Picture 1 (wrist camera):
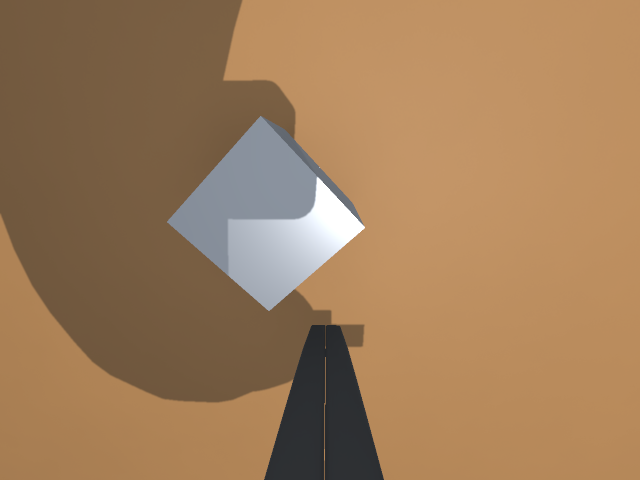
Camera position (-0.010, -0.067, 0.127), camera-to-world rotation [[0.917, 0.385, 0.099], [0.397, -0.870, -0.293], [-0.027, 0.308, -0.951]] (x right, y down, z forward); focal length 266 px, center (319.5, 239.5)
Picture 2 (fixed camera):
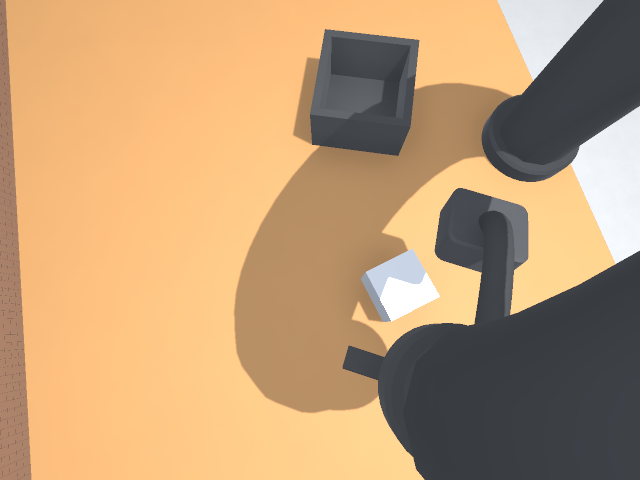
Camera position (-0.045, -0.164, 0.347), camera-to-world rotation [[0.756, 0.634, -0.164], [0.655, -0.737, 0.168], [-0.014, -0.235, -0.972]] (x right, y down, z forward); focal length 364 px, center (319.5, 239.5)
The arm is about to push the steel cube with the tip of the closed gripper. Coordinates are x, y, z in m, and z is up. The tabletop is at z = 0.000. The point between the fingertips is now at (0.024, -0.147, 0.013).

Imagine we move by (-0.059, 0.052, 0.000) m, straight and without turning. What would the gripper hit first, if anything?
The steel cube

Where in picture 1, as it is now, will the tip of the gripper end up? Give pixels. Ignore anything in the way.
(248, 192)

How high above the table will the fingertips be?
0.013 m

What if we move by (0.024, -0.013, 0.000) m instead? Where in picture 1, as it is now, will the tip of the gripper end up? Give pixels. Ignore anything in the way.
(357, 368)
